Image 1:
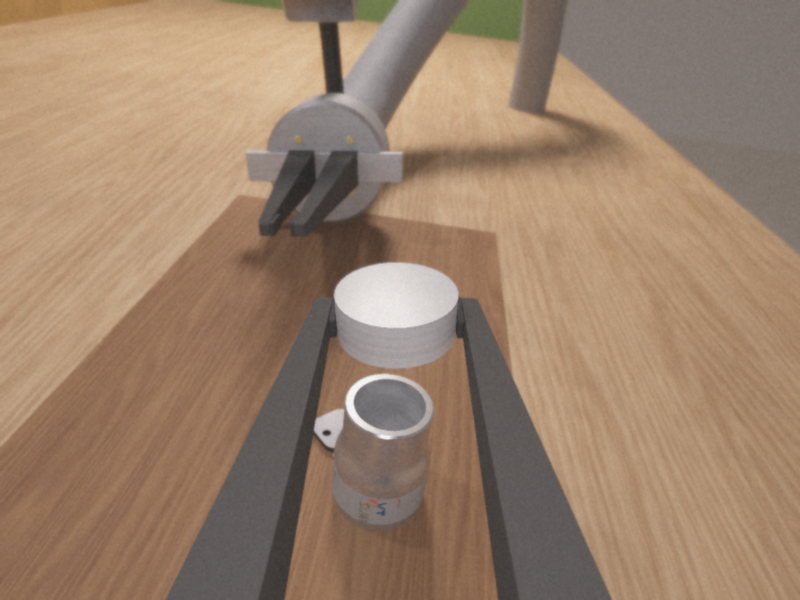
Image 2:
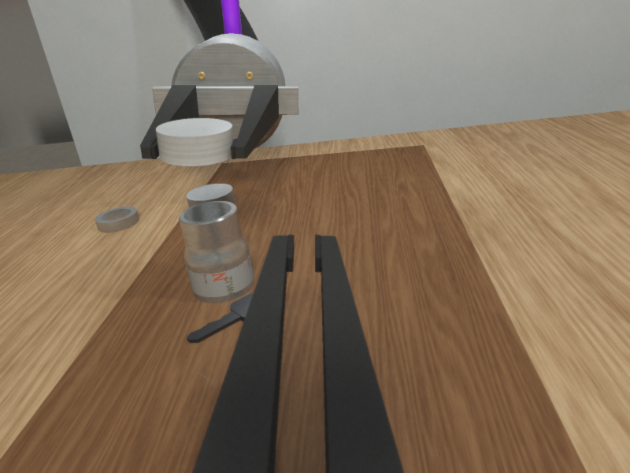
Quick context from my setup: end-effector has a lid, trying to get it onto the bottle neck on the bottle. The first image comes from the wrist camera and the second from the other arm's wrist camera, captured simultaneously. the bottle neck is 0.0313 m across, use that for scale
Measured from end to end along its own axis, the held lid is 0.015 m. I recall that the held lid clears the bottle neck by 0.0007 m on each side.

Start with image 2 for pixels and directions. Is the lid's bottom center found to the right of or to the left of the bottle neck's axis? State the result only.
Right

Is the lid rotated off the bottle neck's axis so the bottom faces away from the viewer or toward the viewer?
Away

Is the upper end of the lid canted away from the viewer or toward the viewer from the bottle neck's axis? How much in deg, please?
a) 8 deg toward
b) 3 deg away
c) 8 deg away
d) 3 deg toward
d

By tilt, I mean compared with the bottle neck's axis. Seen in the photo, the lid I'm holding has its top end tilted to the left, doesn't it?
No
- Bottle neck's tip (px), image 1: [389, 403]
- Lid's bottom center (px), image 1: [396, 331]
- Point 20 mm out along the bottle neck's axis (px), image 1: [396, 359]
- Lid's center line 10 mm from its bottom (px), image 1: [396, 304]
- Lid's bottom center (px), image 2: [197, 155]
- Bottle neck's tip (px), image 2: [207, 211]
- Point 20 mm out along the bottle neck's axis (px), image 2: [199, 176]
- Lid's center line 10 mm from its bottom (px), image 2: [195, 135]
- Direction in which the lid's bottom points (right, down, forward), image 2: [0.00, 0.89, 0.45]
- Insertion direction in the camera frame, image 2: [0.11, 0.89, 0.43]
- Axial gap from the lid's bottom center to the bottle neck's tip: 31.2 mm
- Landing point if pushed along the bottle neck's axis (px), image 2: [209, 211]
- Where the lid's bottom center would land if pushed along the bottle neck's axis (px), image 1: [386, 403]
